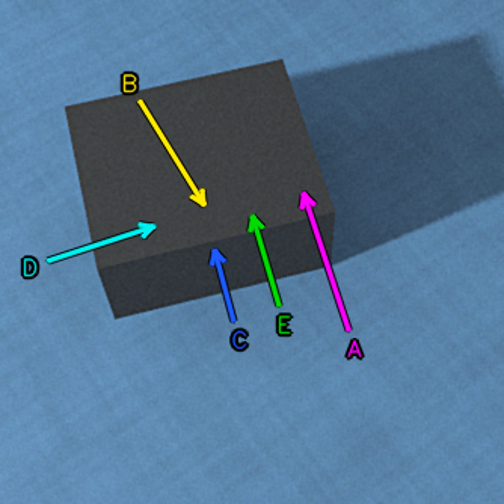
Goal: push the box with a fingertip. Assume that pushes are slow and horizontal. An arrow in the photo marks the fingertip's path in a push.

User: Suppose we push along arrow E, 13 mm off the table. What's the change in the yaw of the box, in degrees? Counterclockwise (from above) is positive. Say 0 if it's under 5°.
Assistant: 24
